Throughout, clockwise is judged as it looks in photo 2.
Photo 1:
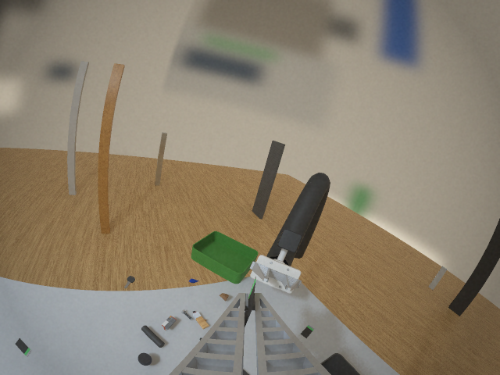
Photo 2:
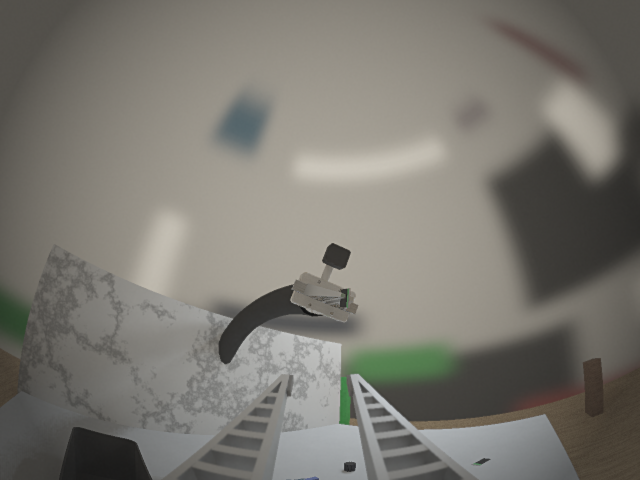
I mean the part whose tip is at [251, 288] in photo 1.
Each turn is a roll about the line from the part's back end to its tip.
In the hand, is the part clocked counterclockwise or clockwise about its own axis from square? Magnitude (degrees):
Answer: 17° counterclockwise
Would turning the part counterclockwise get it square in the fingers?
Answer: no
